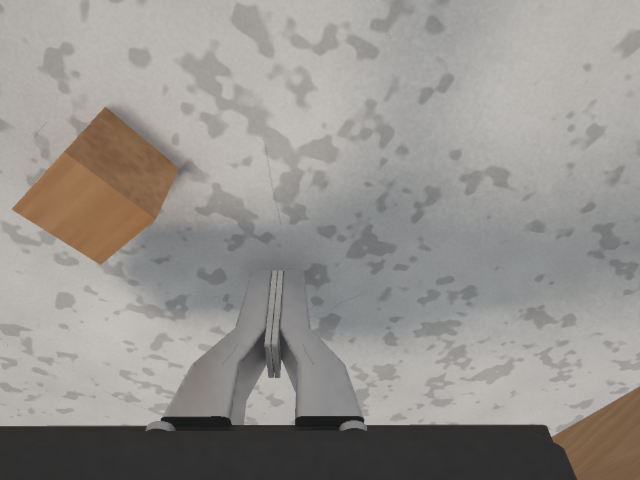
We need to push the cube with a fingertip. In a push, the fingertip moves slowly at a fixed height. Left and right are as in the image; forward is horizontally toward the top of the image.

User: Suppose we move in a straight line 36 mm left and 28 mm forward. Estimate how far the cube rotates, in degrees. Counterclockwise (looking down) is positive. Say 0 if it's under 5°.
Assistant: -41
